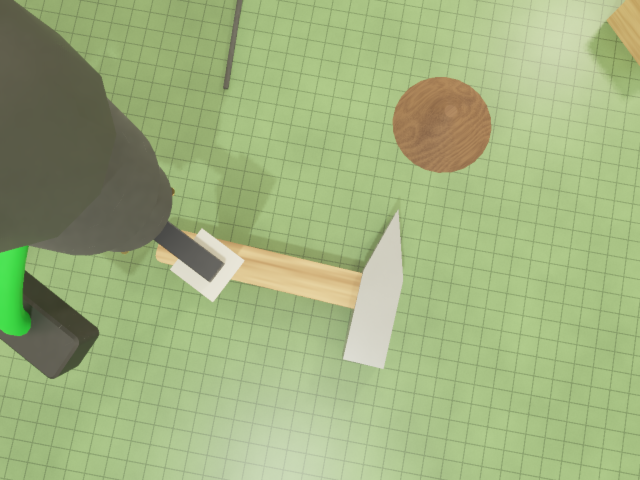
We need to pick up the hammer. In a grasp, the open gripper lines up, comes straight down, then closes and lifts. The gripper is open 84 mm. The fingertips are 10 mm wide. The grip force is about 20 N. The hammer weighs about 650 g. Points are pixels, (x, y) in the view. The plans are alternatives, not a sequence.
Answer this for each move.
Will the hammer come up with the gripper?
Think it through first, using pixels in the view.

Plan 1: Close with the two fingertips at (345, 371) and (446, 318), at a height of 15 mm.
Way in: clear.
The fingers overlap it by 14 mm from their tips.
They meet a corner or a slope.
That's too steep for friction to hold.
Answer: No.

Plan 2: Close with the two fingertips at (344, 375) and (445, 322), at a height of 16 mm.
Way in: clear.
The fingers overlap it by 13 mm from their tips.
They meet a corner or a slope.
That's too steep for friction to hold.
Answer: No.

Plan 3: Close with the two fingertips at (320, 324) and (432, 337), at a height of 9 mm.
Way in: clear.
The fingers overlap it by 20 mm from their tips.
Width at the pads: 29 mm
Once gripped, the pads press on it head-on.
Weight: about 650 g
Center of mass: (366, 298), 23 mm horizontally from the middle of where it's gripped
The pads can hold that.
Answer: Yes.
